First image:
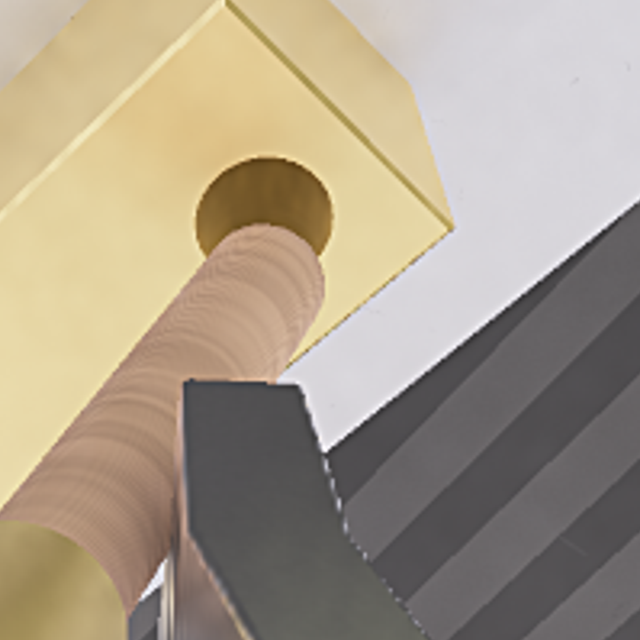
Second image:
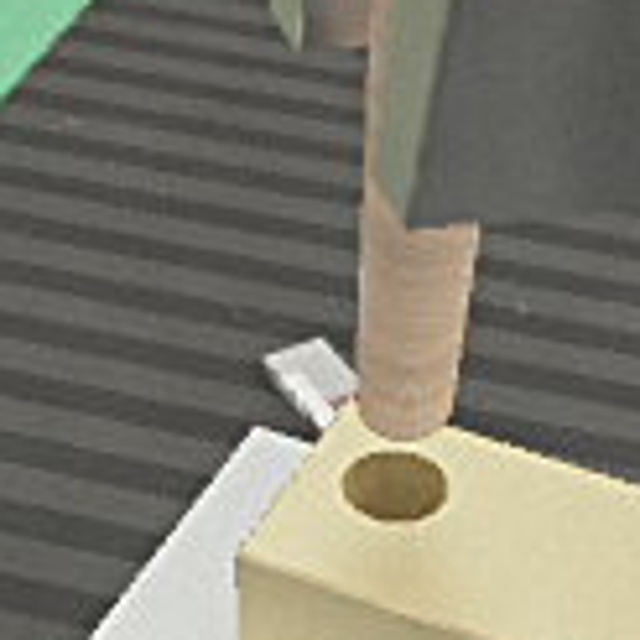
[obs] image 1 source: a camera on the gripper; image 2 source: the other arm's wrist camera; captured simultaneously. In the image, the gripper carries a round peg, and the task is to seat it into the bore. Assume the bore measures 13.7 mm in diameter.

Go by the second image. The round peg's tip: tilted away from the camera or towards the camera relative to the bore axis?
away
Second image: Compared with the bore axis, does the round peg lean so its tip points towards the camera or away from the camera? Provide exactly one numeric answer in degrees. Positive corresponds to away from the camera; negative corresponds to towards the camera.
18
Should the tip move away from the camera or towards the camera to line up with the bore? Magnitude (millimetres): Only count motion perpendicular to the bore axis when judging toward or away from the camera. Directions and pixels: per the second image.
away, 0.3 mm
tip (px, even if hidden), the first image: x=267, y=280
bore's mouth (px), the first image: x=264, y=222
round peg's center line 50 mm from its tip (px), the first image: x=112, y=495
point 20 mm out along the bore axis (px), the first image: x=276, y=315
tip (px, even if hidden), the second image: x=403, y=406
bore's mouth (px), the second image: x=395, y=485
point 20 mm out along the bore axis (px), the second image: x=405, y=355
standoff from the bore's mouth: 12.8 mm
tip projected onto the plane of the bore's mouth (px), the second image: x=396, y=487
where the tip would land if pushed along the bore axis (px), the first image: x=260, y=222
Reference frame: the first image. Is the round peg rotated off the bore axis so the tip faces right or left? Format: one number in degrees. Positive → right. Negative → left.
15
